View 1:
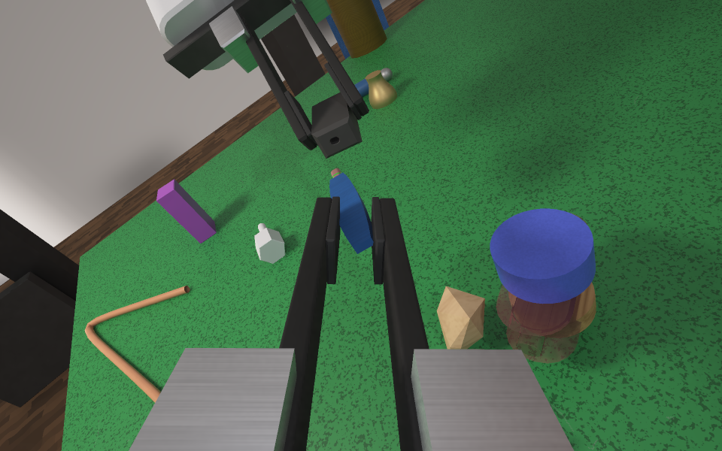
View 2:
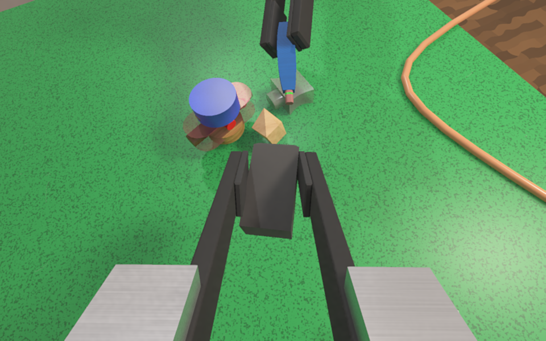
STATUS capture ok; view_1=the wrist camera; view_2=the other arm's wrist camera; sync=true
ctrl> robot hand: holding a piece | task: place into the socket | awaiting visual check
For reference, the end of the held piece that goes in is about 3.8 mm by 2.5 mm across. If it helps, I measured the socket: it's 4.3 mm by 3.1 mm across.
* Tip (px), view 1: [335, 171]
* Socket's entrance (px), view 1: [334, 140]
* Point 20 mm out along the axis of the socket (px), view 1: [336, 162]
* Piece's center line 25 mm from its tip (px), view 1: [346, 200]
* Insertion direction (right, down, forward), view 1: [-0.10, -0.61, 0.79]
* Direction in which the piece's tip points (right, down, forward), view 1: [-0.21, -0.50, 0.84]
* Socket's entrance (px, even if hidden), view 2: [280, 150]
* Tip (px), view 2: [289, 103]
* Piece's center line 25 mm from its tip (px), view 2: [286, 62]
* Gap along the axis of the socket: 25.7 mm
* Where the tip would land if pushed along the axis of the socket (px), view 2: [283, 150]
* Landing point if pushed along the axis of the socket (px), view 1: [332, 142]
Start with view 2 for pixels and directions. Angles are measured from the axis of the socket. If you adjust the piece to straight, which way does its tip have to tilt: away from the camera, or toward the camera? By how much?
Toward the camera, 3 degrees
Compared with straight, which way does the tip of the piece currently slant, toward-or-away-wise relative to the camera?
Away from the camera
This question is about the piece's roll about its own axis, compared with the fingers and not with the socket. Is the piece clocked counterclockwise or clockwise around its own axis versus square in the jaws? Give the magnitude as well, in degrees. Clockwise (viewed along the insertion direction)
Hard to tell from this view: somewhere between 8° counterclockwise and 37° counterclockwise. A closer look or another angle would help.
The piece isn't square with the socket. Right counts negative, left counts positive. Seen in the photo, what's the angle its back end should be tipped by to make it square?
-9°
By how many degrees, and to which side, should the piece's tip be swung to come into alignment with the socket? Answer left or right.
9 degrees, left
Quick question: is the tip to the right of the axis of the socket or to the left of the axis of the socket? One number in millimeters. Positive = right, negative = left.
1.2
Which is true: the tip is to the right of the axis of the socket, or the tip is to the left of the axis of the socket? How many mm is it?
1.2 mm right
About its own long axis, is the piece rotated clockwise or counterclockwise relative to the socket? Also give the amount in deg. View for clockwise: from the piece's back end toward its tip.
Can't tell exactly from this view: somewhere between 19° clockwise and 10° counterclockwise. A closer look or another angle would help.
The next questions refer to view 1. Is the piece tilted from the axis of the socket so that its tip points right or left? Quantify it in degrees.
7° left
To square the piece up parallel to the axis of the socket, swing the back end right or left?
Left
